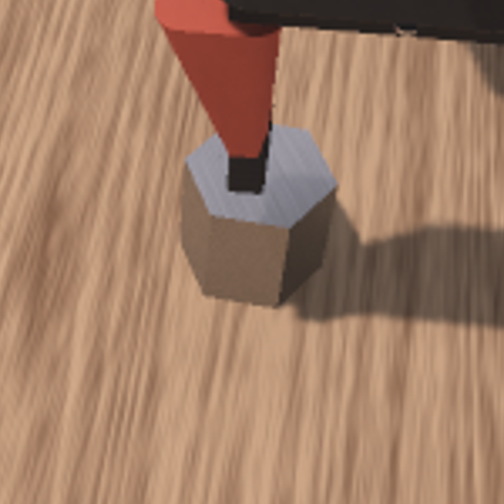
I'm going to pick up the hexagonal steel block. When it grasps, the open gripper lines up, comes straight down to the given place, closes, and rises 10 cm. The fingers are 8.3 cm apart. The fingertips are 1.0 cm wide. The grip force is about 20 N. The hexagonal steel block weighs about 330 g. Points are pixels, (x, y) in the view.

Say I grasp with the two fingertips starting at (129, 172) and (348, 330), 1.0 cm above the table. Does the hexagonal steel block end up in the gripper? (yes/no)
yes
